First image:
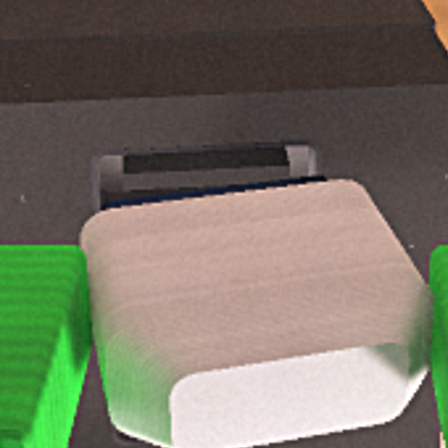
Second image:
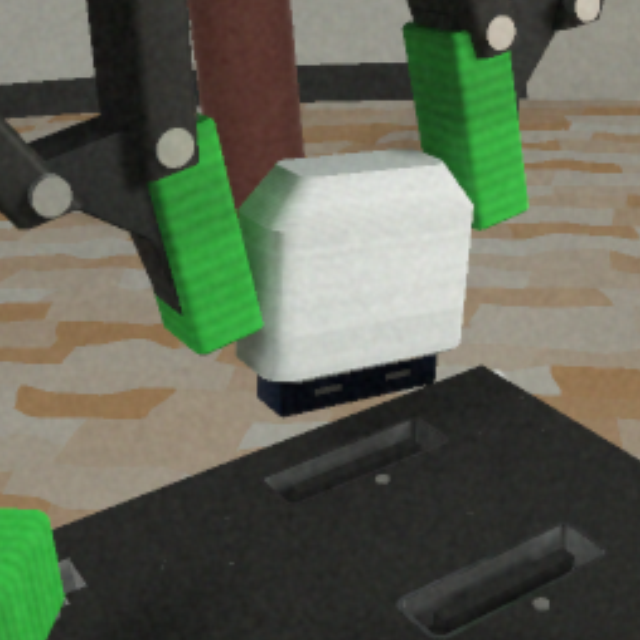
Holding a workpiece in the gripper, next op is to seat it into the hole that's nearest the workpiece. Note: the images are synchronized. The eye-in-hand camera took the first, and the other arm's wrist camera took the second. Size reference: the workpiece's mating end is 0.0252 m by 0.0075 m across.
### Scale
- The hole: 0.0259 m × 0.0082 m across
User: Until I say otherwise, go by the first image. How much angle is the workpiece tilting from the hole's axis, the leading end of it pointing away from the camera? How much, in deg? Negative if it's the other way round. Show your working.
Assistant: If it were straight, the workpiece would be seen about 30° from end-on
It's seen about 32° from end-on
Its tail end leans 32 - 30 = 2° away from the camera, so its leading end points towards the camera
Answer: -2

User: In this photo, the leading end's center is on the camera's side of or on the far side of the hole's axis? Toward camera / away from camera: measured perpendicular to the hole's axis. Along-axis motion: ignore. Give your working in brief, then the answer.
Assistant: The first image: leading end at (216, 216), hole at (207, 181)
The second image: leading end at (347, 390), hole at (356, 459)
Let g be the gap along the axis, d the offset away from the first image's camera, and s the offset to the right in the first image
s ≈ 0.5 mm
In the first image it looks 4.0 mm out along the axis: 0.47 g + 0.88 d = 4.0
In the second image it looks 9.7 mm out along the axis: 0.84 g - 0.45 d + 0.3 s = 9.7
Solving: g = 10.7 mm, d = -1.2 mm
Answer: camera's side

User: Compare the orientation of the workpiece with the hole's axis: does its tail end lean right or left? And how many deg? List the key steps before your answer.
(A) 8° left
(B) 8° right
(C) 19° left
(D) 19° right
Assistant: Leading end at (216, 216)
30 mm back along its center line: (285, 381)
If it were straight, that would be at (237, 383)
The difference has a component of 48.0 px right
At about 11.2 px/mm, that's 48.0 / 11.2 = 4.3 mm
Its tail end leans asin(4.3 / 30) = 8° that way, so its leading end points left
Answer: B
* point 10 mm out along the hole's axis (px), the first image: (212, 223)
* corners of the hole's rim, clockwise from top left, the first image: (95, 156), (315, 145), (314, 205), (100, 217)
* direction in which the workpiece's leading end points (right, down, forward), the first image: [-0.26, -0.44, 0.86]
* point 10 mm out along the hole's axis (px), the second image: (350, 398)
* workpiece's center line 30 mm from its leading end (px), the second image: (360, 180)
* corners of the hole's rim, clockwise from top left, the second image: (262, 478), (415, 418), (447, 440), (291, 505)
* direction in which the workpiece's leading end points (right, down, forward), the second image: [-0.08, 0.89, 0.44]
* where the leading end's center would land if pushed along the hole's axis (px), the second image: (354, 454)
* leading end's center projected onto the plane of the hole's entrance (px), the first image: (210, 171)

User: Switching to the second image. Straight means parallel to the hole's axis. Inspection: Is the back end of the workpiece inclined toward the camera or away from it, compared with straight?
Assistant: The back end is inclined 3° away from the camera.

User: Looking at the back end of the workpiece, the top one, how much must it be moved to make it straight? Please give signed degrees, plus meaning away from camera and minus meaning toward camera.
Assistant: -3°
